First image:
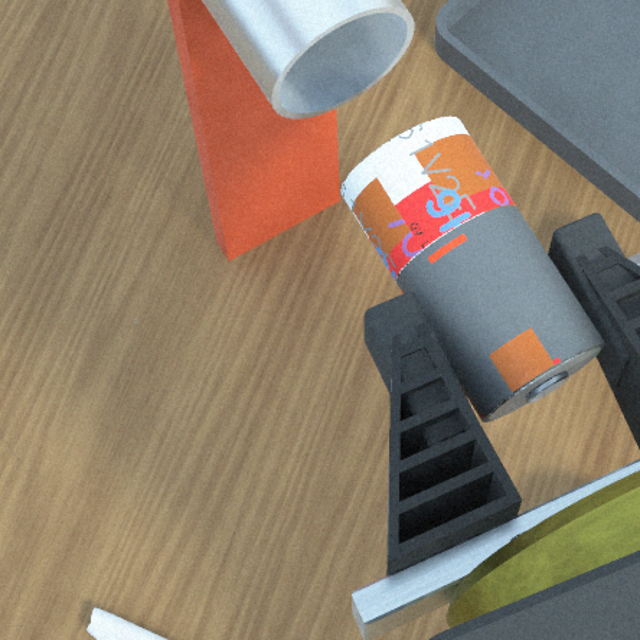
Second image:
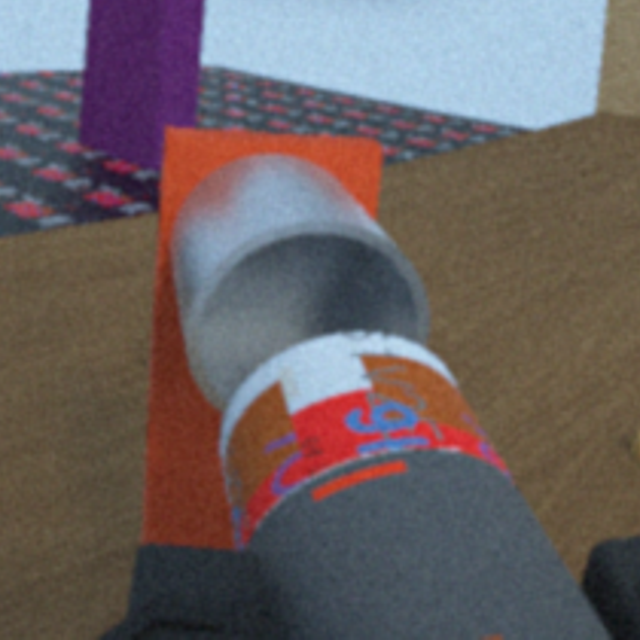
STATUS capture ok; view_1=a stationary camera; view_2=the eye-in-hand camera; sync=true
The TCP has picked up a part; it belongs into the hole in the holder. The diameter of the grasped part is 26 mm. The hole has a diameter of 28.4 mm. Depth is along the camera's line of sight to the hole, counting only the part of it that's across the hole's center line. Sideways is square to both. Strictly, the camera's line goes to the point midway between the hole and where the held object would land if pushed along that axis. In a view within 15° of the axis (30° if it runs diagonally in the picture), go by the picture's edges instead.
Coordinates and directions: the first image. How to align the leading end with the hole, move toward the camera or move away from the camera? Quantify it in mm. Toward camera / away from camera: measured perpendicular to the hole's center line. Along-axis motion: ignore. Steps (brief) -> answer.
The first image: leading end at [399, 156], hole at [344, 64]
The second image: leading end at [341, 430], hole at [310, 335]
Let g be the gap along the axis, d the offset away from the first image's camera, and s the offset to the right in the first image
s ≈ -1.2 mm
In the first image it looks 20.0 mm out along the axis: 0.9 g + 0.44 d = 20.0
In the second image it looks 11.1 mm out along the axis: 0.46 g + 0.87 d + 0.19 s = 11.1
Solving: g = 21.4 mm, d = 1.7 mm
Answer: Toward, 1.7 mm
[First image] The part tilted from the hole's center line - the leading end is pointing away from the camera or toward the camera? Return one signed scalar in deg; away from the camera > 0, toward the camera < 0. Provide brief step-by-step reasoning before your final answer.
If it were straight, the part would be seen about 68° from end-on
It's seen about 74° from end-on
Its tail end leans 74 - 68 = 6° away from the camera, so its leading end points toward the camera
Answer: -6
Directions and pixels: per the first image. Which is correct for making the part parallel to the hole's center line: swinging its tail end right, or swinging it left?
Right
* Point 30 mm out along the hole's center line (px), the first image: [428, 185]
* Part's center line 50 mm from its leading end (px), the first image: [545, 384]
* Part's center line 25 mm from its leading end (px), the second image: [402, 591]
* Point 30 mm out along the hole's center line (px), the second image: [370, 455]
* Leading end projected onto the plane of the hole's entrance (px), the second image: [304, 349]
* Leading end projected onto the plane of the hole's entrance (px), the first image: [341, 71]
